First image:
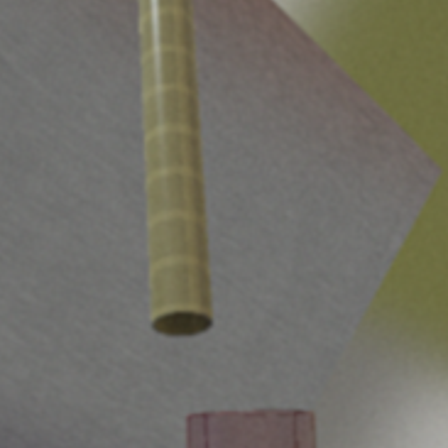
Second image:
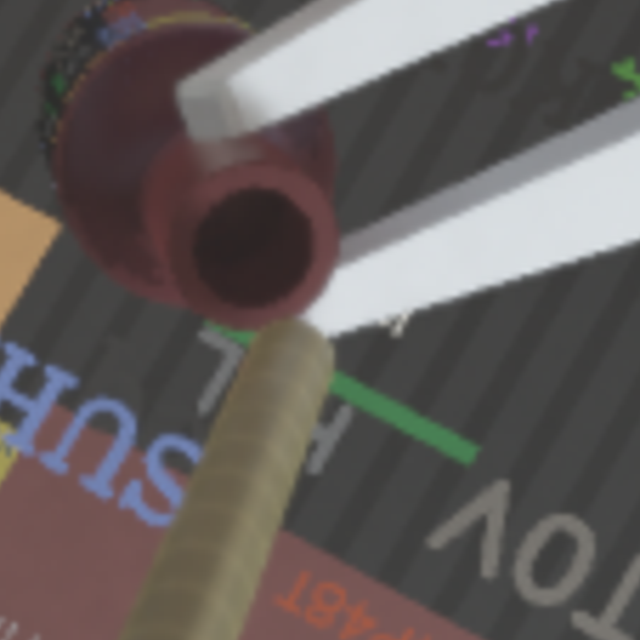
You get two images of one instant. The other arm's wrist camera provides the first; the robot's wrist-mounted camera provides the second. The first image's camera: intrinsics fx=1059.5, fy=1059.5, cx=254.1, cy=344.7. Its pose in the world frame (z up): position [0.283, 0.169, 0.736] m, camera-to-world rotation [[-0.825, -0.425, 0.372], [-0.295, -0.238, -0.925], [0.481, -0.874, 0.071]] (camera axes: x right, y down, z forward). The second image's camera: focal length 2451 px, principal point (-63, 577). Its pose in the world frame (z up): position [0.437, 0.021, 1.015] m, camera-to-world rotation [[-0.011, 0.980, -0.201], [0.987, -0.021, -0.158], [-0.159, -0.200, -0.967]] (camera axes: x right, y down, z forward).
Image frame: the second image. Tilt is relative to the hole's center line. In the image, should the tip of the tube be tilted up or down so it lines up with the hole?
down

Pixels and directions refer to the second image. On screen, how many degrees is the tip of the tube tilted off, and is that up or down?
9.0°, up

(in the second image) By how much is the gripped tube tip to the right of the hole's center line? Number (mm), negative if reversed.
2.8

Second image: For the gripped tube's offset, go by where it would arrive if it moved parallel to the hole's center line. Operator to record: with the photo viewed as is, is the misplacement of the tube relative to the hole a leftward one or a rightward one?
Rightward

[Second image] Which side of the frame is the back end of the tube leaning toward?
Left

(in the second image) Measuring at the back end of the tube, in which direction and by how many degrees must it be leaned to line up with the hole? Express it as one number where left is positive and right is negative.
-15.6°

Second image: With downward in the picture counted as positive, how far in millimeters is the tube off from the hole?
+10.1 mm

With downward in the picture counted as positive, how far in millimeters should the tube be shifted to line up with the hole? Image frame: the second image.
-10.1 mm

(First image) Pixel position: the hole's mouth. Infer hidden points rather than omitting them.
(250, 413)

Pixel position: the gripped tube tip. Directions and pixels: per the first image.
(182, 324)

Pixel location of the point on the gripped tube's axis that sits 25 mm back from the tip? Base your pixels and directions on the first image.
(175, 190)

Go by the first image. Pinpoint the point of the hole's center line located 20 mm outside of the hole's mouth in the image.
(247, 287)

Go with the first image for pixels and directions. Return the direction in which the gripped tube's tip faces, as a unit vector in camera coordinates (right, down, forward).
[0.07, 0.91, -0.41]

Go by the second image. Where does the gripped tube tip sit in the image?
(291, 359)

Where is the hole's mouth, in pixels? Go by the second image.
(254, 248)

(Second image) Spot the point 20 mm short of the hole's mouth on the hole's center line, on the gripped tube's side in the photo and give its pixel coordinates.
(276, 279)

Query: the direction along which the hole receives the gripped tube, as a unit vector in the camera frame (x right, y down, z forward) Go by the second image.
[0.00, -0.30, 0.95]

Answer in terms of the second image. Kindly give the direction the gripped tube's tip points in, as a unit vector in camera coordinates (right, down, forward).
[0.27, -0.43, 0.86]

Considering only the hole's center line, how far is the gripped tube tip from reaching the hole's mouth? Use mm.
14.5 mm

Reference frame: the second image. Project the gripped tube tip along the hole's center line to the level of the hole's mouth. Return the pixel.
(274, 333)

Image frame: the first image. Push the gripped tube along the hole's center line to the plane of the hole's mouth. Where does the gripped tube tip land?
(184, 415)

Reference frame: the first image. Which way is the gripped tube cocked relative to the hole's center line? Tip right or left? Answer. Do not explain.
right

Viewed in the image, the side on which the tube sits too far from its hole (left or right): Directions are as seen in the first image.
Left

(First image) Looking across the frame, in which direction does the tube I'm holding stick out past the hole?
To the left.
